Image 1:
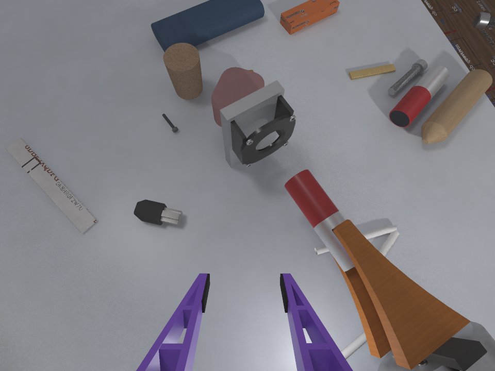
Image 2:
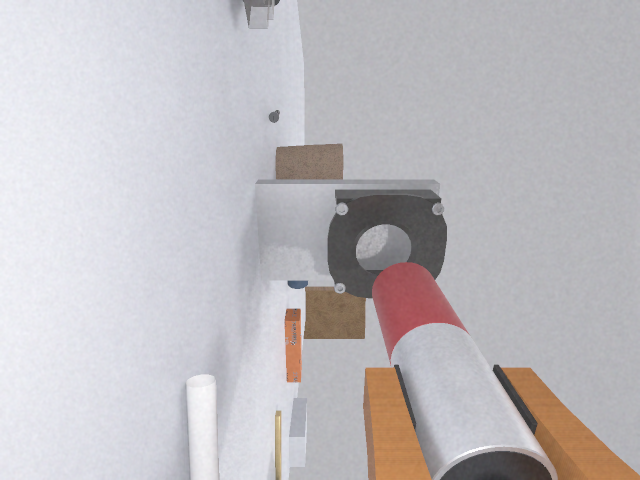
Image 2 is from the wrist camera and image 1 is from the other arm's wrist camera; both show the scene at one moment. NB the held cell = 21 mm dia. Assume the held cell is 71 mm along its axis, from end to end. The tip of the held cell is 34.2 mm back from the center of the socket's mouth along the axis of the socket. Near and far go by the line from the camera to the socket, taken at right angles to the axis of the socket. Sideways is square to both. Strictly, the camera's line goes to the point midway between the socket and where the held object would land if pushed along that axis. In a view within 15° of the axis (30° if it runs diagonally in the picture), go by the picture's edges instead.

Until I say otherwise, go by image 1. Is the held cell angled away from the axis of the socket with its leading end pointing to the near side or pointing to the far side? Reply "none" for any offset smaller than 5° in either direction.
none
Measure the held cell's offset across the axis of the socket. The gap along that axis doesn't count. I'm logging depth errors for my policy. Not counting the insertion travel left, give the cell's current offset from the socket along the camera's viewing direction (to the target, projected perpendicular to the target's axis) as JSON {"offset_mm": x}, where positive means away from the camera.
{"offset_mm": -0.8}
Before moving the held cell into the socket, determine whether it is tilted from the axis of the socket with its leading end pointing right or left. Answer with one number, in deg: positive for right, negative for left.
0
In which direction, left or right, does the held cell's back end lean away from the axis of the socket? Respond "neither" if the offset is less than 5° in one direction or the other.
neither
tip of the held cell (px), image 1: (296, 178)
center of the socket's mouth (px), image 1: (270, 142)
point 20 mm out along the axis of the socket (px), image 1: (285, 162)
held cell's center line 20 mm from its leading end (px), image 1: (312, 200)
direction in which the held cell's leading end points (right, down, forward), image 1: [-0.53, -0.80, 0.29]
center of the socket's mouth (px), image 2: (384, 252)
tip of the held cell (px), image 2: (403, 290)
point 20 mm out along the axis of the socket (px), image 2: (393, 272)
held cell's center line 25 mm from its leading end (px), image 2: (422, 333)
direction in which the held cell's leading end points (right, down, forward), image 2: [0.00, -0.37, 0.93]
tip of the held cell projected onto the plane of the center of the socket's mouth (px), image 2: (386, 251)
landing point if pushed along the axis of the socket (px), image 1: (269, 141)
